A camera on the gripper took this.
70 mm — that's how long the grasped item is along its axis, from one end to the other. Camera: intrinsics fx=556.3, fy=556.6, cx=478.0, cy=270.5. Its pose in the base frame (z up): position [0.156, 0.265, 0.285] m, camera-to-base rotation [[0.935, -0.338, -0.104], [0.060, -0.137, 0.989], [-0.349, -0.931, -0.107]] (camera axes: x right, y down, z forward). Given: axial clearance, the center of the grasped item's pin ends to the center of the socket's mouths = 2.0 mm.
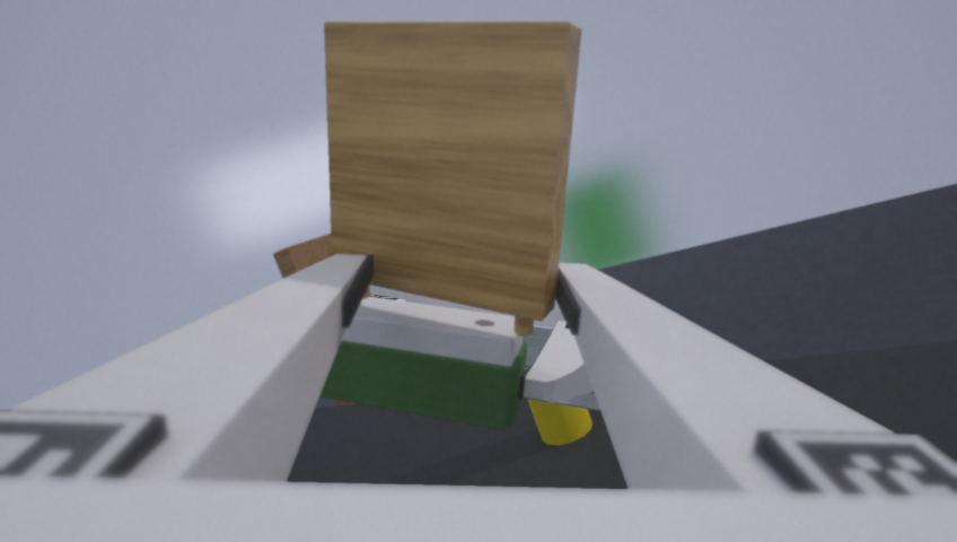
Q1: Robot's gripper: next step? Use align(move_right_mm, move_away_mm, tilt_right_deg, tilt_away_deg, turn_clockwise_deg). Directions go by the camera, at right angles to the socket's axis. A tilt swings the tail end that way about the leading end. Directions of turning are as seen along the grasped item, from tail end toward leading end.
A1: align(-10.0, 7.9, 1, 5, -10)
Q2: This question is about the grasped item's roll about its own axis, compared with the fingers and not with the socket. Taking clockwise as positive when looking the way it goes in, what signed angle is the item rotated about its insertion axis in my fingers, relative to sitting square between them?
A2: 26°
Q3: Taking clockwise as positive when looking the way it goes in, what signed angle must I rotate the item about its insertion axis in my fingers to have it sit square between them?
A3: -26°
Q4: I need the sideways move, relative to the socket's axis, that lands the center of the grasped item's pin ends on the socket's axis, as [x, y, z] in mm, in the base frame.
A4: [-9.9, 6.2, 5.1]
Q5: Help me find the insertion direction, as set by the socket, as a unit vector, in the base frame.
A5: [-0.42, 0.09, -0.91]
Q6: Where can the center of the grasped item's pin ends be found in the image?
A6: [437, 314]
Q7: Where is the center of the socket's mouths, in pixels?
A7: [400, 311]
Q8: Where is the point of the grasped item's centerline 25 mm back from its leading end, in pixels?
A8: [439, 221]
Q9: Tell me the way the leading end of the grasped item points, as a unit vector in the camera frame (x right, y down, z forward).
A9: [-0.05, 0.95, 0.31]
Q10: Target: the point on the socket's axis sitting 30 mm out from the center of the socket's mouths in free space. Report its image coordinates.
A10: [404, 202]
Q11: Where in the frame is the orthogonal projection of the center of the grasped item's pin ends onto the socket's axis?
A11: [400, 304]
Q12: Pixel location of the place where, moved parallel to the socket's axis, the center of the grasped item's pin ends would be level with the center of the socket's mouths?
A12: [436, 321]
